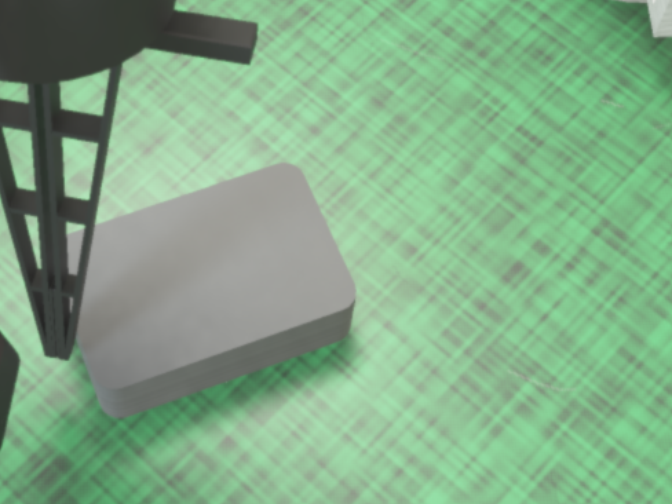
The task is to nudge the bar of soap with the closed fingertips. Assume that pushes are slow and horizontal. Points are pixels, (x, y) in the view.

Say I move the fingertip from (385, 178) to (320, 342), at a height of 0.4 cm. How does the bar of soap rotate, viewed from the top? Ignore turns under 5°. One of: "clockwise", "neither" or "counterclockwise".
clockwise

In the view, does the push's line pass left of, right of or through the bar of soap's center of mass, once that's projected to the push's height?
Right of it

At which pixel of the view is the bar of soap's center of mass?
(202, 288)
